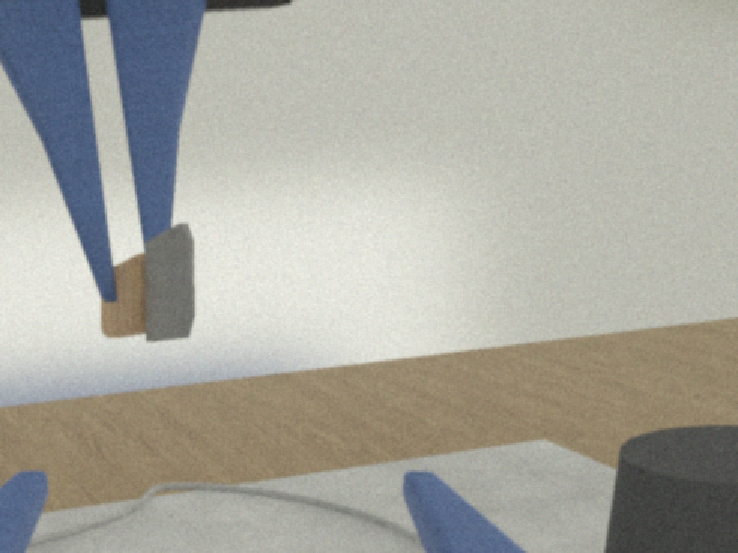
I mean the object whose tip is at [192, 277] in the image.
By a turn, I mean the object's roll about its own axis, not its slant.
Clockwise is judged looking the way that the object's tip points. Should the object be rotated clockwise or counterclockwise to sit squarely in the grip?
Clockwise
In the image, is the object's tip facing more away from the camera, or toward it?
Toward
